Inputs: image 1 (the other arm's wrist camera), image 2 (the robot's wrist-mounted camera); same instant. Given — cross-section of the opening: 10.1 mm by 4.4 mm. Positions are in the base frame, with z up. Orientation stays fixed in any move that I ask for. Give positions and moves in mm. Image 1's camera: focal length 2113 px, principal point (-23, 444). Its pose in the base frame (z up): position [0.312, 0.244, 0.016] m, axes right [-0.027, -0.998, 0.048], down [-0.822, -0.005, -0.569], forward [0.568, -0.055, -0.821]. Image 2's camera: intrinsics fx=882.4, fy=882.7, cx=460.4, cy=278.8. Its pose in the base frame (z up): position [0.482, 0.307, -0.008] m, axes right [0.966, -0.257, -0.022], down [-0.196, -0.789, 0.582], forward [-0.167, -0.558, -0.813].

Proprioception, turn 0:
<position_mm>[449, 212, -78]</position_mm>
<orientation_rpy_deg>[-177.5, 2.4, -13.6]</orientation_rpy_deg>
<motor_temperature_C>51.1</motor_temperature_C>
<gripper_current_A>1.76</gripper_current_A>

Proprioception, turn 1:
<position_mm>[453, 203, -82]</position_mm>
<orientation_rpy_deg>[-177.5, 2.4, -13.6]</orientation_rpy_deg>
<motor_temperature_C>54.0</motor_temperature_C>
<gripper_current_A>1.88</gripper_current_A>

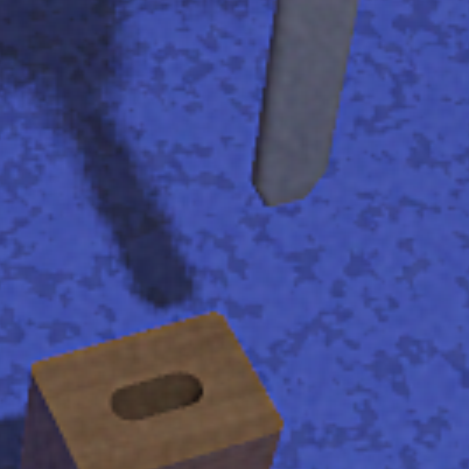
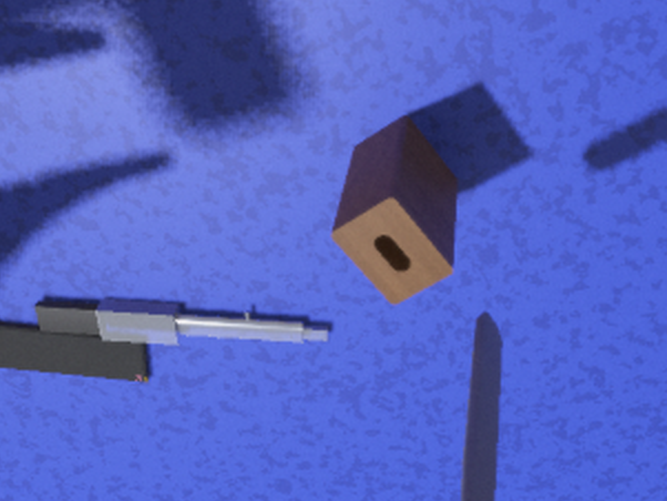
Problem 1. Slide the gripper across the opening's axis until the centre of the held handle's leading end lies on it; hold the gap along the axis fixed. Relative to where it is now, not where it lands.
[-17, 13, 0]
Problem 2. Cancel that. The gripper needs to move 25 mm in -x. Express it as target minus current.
[-25, 0, 0]
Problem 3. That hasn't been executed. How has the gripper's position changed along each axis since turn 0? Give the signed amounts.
[4, -9, -4]
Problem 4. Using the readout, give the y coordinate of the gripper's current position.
203 mm
